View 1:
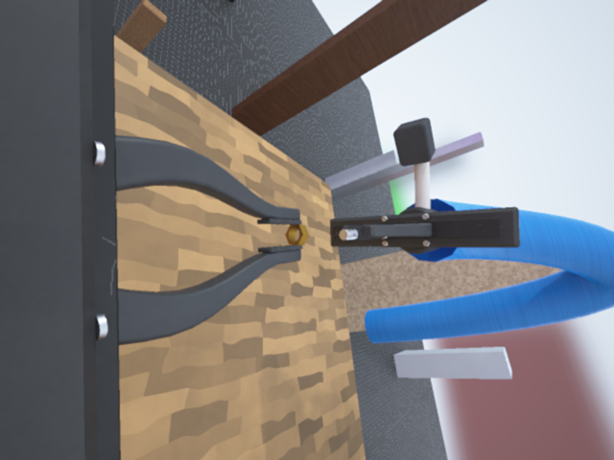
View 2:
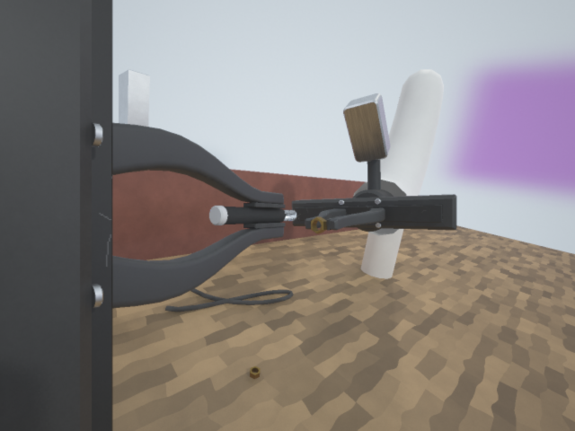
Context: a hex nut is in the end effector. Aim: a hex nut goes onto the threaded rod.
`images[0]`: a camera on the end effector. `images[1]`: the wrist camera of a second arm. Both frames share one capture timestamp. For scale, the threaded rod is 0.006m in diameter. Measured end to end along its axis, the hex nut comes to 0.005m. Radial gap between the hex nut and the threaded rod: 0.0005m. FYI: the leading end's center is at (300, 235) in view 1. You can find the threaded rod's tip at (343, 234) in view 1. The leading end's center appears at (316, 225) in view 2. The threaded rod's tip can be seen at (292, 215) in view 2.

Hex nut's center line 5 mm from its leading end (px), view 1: (294, 234)
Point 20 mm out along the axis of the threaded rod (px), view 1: (322, 235)
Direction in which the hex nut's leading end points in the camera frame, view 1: [0.62, 0.12, 0.78]
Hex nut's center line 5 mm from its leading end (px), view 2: (320, 225)
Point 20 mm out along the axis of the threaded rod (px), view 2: (309, 215)
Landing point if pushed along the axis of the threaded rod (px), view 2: (292, 227)
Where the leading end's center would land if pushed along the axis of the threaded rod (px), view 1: (333, 234)
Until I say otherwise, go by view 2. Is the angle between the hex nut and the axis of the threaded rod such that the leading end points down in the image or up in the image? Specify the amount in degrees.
0°
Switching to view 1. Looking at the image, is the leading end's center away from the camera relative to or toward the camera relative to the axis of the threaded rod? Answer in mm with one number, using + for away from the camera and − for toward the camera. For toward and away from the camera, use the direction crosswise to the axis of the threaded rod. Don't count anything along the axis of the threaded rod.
6.5
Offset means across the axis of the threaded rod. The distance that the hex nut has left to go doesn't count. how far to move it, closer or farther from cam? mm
closer, 6.5 mm
